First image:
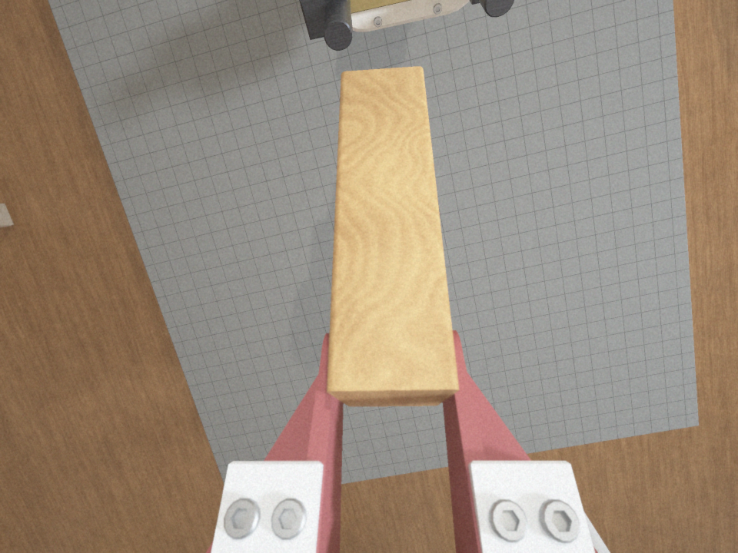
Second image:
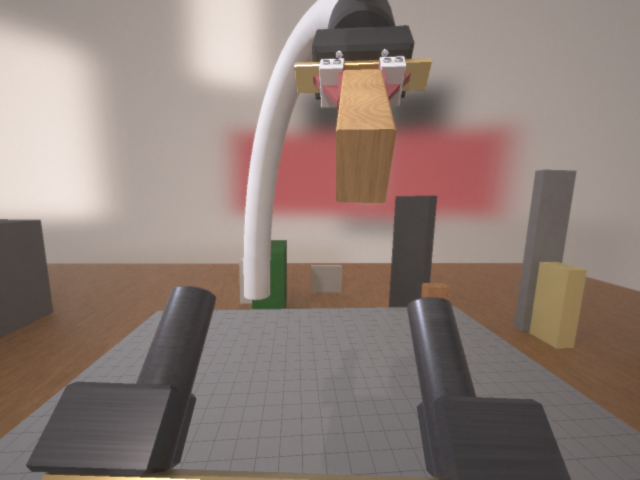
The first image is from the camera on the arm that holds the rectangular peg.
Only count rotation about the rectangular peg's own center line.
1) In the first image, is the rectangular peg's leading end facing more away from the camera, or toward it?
Away
